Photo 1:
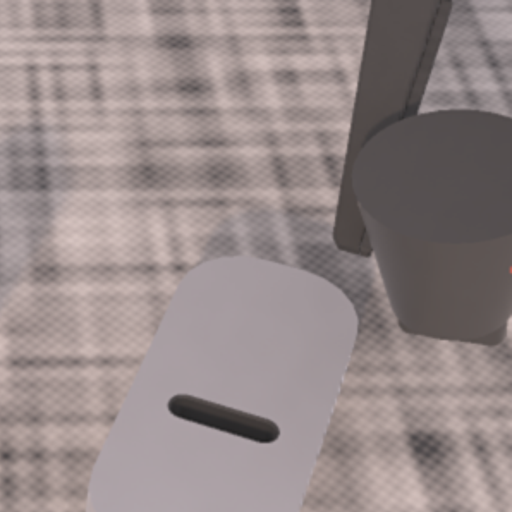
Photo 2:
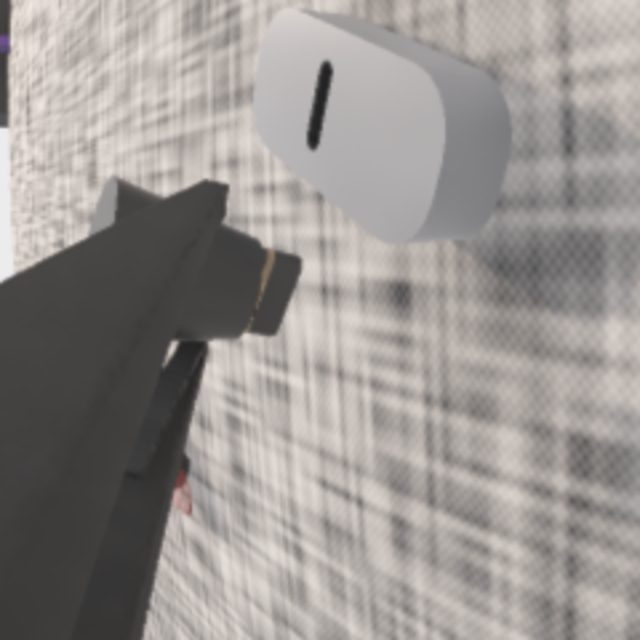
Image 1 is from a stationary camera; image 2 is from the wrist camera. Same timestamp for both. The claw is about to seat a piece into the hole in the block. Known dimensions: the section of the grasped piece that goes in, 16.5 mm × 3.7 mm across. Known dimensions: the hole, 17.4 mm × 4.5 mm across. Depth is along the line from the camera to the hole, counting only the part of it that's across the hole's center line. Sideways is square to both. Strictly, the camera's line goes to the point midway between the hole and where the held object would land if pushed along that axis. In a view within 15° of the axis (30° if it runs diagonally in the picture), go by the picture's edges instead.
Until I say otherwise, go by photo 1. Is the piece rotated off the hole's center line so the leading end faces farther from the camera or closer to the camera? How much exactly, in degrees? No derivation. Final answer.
Farther, 11°
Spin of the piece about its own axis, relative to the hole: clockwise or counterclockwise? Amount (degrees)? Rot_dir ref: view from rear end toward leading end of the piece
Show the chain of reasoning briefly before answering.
Across its leading end, its midline runs from [401, 323] to [502, 338]
Matched to the hole, that would run from [401, 324] to [502, 338]
So it's rolled about 0°
So: 0°
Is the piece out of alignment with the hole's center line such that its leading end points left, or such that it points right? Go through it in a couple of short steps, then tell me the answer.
Leading end at [451, 331]
30 mm back along its center line: [454, 200]
If it were straight, that would be at [506, 181]
The difference has a component of 45.3 px left
At about 7.37 px/mm, that's 45.3 / 7.37 = 6.1 mm
Its rear end leans asin(6.1 / 30) = 12° that way, so its leading end points right
So: Right
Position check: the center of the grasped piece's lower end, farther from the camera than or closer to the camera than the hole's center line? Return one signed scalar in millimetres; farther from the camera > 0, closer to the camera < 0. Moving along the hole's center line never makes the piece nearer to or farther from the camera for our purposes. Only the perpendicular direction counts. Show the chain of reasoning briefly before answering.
Photo 1: leading end at [451, 331], hole at [223, 418]
Photo 2: leading end at [287, 297], hole at [319, 105]
Let g be the gap along the axis, d the offset away from photo 1's camera, and s the offset to the right in photo 1
s ≈ 29.9 mm
In photo 1 it looks 20.8 mm out along the axis: 0.68 g + 0.73 d - 0.07 s = 20.8
In photo 2 it looks 4.5 mm out along the axis: 0.87 g - 0.49 d + 0.12 s = 4.5
Solving: g = 12.3 mm, d = 19.9 mm
So: 19.9
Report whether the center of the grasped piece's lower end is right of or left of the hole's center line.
Right
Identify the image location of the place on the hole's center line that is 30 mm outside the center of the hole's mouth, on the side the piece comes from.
[253, 280]
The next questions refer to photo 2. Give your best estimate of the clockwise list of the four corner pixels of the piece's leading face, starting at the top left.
[298, 255], [304, 263], [275, 338], [270, 328]
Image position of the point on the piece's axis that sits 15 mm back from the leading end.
[208, 281]
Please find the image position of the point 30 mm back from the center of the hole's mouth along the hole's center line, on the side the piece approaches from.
[172, 101]
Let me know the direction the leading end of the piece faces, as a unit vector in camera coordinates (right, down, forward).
[0.81, 0.21, 0.54]
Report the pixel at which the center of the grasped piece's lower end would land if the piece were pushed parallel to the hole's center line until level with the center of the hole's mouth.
[344, 291]
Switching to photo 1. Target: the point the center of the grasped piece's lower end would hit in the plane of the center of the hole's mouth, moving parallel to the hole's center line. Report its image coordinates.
[432, 383]
